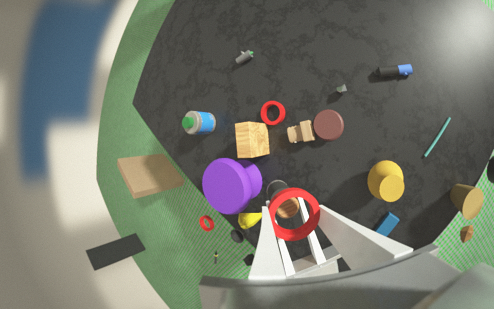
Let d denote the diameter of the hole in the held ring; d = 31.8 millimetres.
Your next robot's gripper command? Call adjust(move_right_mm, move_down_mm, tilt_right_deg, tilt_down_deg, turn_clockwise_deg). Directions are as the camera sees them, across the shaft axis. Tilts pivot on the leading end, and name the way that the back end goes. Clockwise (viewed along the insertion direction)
adjust(-0.5, 1.2, 0, 0, 0)
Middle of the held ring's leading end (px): (291, 212)
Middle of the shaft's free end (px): (287, 207)
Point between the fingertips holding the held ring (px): (292, 214)
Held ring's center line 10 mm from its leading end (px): (294, 216)
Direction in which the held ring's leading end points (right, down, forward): [0.05, 0.00, 1.00]

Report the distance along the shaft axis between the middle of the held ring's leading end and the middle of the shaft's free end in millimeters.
Hard to tell from this far: probably 2 to 21 mm. A closer look would help.
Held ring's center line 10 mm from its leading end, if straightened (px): (294, 216)
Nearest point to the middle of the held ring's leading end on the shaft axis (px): (291, 213)
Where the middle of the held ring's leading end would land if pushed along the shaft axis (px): (288, 206)
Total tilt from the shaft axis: 0.2°
